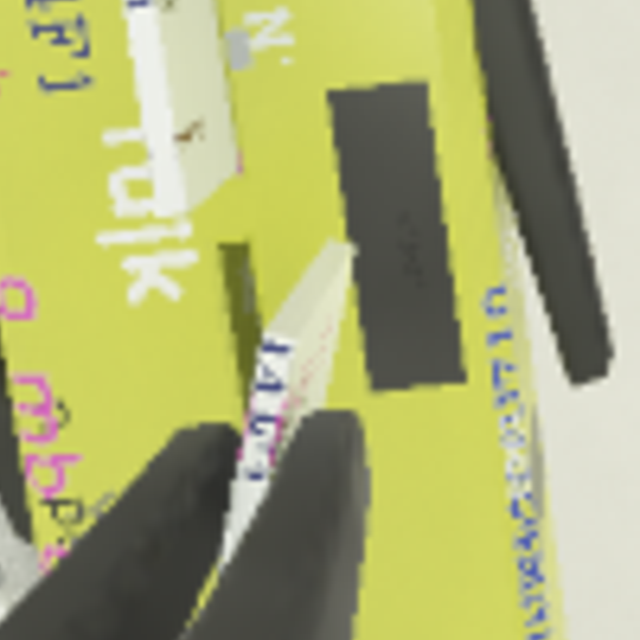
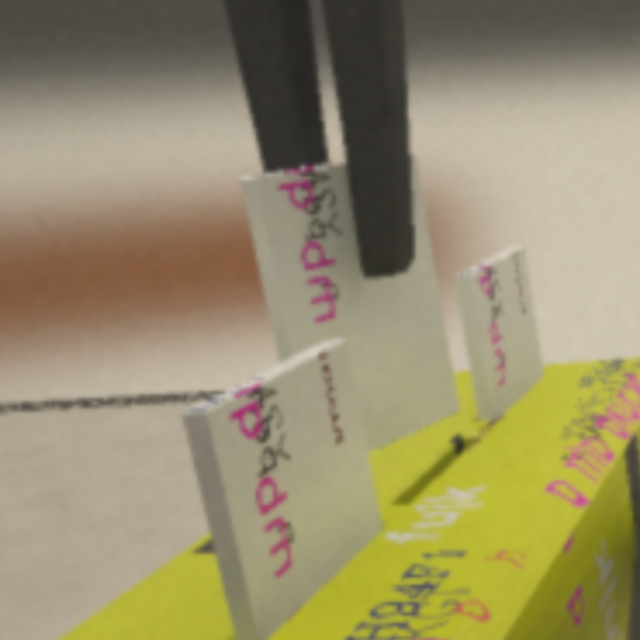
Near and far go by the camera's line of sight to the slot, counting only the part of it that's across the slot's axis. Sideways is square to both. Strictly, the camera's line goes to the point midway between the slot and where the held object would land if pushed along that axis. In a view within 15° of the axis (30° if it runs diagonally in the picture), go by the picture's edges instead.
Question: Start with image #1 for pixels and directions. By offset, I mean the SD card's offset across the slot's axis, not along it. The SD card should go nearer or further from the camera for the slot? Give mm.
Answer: Further, 3.6 mm.

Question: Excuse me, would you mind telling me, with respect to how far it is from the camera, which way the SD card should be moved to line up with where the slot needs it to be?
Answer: Farther from the camera

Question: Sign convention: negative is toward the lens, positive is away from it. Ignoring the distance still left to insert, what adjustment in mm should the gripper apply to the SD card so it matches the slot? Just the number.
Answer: 3.6

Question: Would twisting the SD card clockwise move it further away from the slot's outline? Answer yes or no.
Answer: Yes

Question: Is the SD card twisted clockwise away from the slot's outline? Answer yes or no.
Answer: Yes

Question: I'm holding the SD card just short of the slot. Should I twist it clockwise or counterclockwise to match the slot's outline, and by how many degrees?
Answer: Counterclockwise, 19 degrees.

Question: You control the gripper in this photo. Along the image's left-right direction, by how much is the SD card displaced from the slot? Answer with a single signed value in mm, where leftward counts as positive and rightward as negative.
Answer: -3.8 mm

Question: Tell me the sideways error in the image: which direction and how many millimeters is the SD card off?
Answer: Right, 3.8 mm

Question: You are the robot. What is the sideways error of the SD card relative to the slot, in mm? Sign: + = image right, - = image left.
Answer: +3.8 mm

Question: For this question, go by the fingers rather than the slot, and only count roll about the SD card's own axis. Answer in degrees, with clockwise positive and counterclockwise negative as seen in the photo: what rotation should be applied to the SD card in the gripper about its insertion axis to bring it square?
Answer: -19°
